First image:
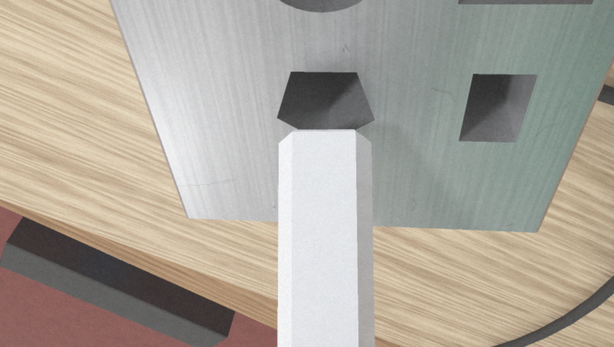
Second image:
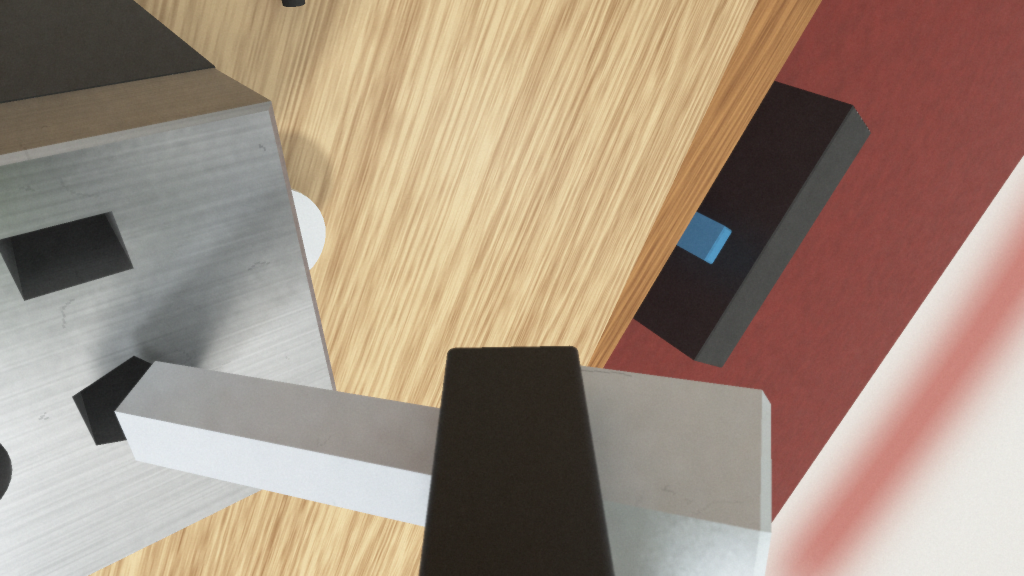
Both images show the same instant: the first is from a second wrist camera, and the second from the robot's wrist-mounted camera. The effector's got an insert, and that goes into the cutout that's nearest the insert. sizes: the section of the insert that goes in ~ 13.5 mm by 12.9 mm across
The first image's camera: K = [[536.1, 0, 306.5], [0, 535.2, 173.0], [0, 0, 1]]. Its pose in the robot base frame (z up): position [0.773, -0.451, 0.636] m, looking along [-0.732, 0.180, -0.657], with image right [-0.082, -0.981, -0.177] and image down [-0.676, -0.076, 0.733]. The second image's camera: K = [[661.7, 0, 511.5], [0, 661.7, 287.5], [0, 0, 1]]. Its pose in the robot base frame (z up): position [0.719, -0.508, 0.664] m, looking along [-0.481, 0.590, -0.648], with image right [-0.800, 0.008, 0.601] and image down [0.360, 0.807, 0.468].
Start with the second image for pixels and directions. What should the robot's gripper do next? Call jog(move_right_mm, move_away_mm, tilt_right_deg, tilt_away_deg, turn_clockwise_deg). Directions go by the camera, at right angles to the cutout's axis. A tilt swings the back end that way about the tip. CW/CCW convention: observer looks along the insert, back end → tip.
jog(-2.4, 0.2, -35, 4, -2)
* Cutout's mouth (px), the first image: [324, 106]
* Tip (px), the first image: [324, 137]
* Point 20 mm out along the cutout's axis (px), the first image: [313, 216]
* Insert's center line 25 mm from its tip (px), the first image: [325, 318]
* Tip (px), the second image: [156, 409]
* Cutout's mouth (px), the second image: [132, 402]
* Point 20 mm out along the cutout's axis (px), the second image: [166, 488]
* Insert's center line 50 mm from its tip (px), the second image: [491, 474]
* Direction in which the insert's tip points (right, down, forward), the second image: [-0.94, -0.09, 0.31]
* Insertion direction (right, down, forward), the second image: [-0.60, -0.40, 0.70]
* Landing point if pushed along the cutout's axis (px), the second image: [150, 395]
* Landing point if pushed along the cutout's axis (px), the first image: [326, 119]
